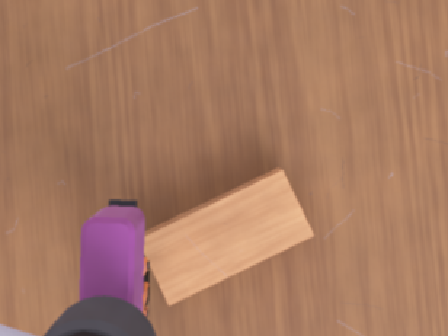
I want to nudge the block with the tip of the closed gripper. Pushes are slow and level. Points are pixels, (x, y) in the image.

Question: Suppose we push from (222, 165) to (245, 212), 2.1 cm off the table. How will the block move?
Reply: It slides, and turns clockwise by about 25° (seen from above).
